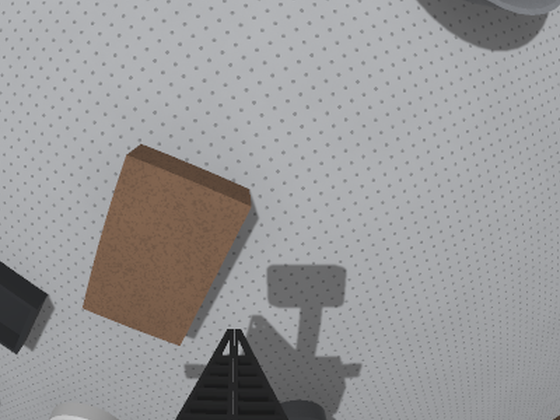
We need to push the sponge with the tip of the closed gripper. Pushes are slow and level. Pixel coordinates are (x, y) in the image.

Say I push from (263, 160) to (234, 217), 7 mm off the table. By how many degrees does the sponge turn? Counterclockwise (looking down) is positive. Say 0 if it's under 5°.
-9
